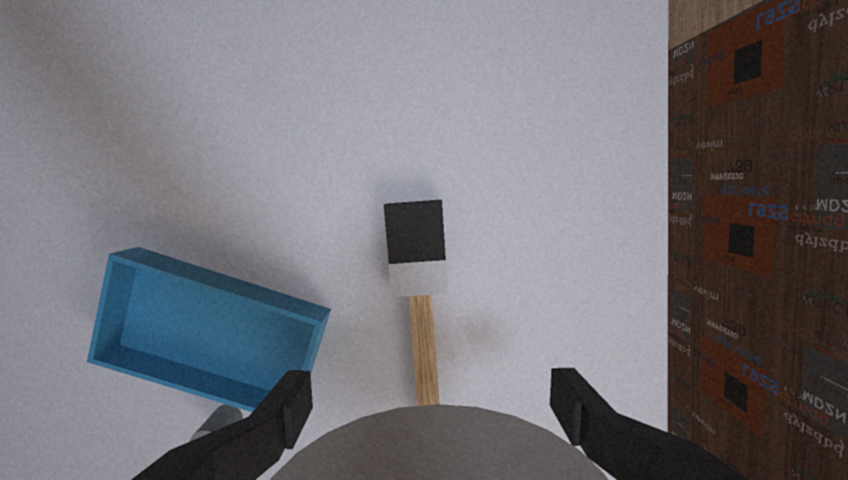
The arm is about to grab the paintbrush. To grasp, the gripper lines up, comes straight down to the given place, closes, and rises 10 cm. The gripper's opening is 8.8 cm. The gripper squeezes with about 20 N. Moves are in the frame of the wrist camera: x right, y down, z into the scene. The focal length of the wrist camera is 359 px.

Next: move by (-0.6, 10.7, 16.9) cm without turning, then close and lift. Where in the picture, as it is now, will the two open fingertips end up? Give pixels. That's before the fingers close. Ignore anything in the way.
(367, 432) and (471, 431)

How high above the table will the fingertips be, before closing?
0.5 cm

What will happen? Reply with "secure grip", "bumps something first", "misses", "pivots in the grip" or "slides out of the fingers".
secure grip
